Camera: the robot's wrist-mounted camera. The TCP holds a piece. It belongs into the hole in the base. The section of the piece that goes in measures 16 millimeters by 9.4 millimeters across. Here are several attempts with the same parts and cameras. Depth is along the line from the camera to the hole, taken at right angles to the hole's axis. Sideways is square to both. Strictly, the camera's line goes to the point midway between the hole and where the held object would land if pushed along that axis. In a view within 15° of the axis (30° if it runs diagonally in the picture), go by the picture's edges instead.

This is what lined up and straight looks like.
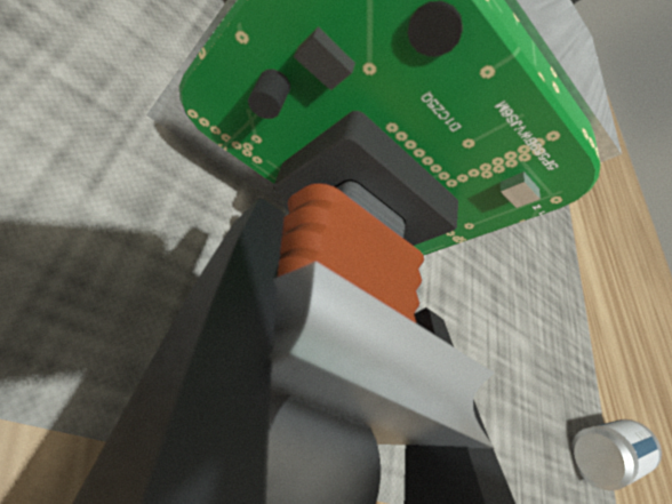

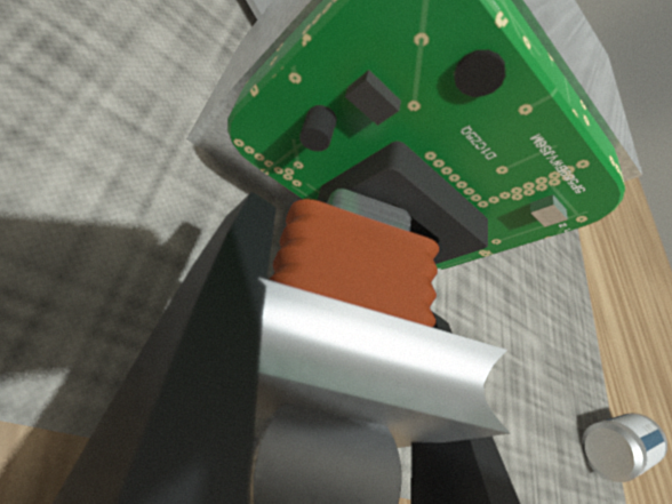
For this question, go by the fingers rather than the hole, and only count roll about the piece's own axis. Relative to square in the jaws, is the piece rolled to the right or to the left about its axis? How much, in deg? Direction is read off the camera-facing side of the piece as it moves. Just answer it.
Left, 24°

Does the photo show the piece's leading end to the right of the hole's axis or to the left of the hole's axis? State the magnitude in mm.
Left, 7 mm

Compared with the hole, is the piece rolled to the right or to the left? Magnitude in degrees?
Left, 24°

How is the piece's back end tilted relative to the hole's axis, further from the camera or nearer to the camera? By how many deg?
Further, 1°
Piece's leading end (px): (366, 212)
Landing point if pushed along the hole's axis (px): (367, 207)

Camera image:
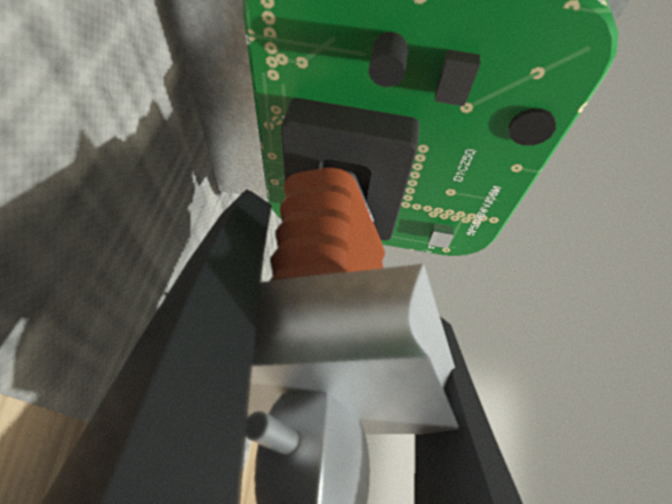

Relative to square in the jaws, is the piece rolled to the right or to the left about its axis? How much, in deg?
Right, 30°

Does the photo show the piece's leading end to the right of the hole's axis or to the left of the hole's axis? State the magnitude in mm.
0 mm

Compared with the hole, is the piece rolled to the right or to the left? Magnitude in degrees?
Left, 22°

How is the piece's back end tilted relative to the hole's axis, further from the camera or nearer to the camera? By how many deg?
Nearer, 2°
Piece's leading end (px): (341, 200)
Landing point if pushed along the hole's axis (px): (343, 191)

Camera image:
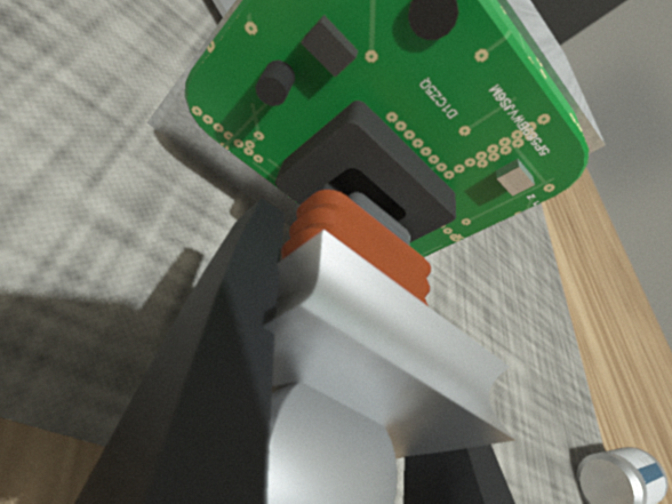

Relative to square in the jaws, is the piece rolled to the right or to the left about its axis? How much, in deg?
Left, 3°

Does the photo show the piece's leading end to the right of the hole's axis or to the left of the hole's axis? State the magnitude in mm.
Right, 2 mm

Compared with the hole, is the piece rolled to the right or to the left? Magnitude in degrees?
Left, 3°

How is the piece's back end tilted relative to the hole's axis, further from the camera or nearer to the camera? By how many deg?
Nearer, 2°
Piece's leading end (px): (370, 223)
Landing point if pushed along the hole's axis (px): (371, 215)

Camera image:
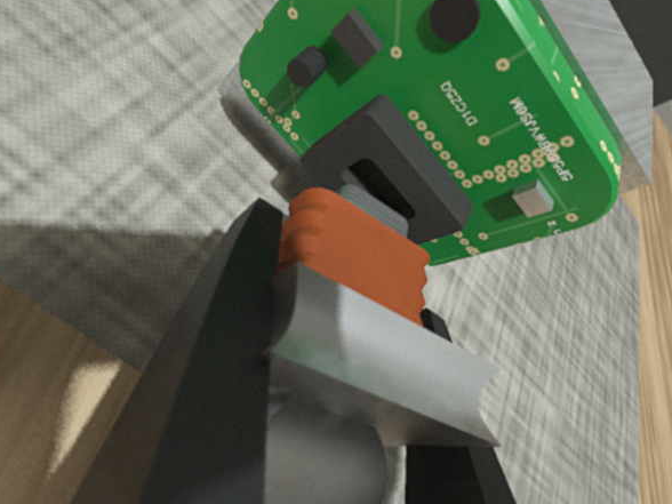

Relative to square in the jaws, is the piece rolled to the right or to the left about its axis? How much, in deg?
Left, 6°

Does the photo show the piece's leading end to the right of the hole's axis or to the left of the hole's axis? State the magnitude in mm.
0 mm

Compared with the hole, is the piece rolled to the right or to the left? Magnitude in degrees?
Left, 4°

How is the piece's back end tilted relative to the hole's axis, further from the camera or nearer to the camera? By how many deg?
Further, 1°
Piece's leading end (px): (366, 211)
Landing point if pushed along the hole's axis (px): (377, 193)

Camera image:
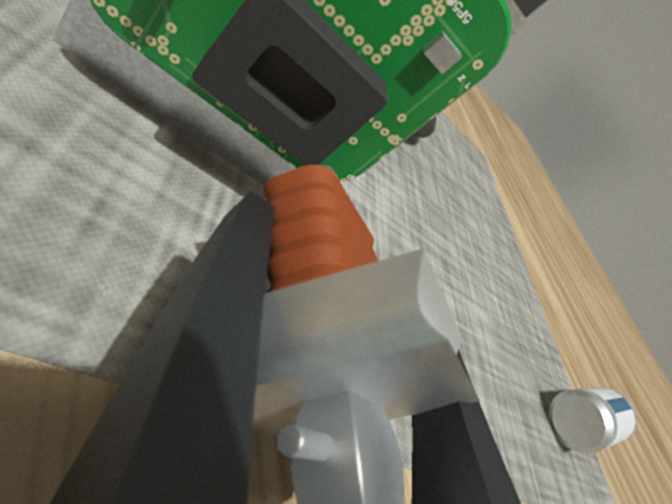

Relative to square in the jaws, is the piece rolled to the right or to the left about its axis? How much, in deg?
Right, 26°

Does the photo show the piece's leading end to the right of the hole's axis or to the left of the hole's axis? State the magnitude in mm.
Right, 9 mm

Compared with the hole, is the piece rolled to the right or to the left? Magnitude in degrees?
Right, 25°

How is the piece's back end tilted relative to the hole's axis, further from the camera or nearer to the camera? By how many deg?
Further, 9°
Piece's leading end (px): (321, 195)
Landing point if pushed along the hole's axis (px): (326, 153)

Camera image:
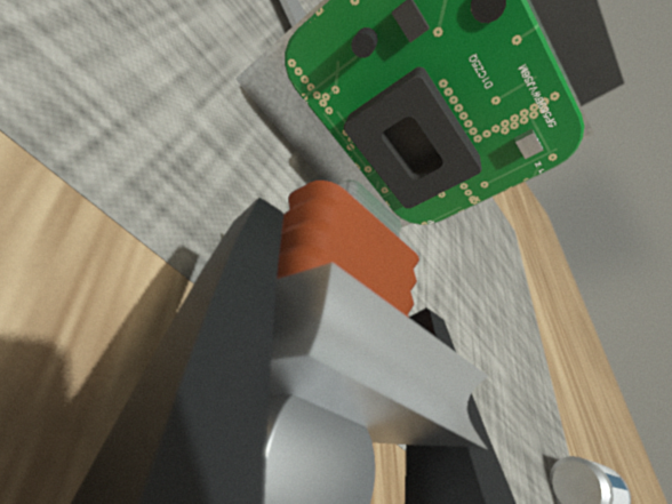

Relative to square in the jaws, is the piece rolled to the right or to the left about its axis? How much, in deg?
Right, 5°

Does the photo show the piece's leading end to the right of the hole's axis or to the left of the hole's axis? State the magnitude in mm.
Left, 8 mm

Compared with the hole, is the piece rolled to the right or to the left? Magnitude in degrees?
0°

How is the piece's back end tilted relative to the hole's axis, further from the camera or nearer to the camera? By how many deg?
Further, 17°
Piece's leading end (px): (362, 208)
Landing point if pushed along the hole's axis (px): (380, 139)

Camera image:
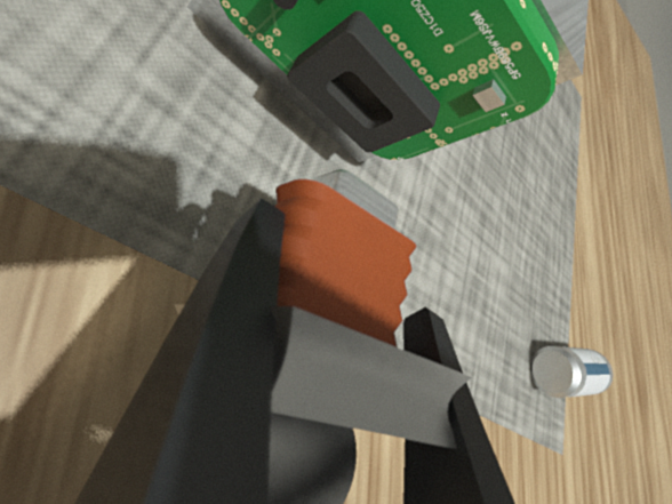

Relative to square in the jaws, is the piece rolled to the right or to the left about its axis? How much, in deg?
Right, 4°

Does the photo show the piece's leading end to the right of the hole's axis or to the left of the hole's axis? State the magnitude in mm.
Right, 6 mm

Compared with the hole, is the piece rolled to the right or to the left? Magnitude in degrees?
Right, 1°

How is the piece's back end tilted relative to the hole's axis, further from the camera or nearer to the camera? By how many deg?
Further, 5°
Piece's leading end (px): (357, 193)
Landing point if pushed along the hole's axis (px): (397, 84)
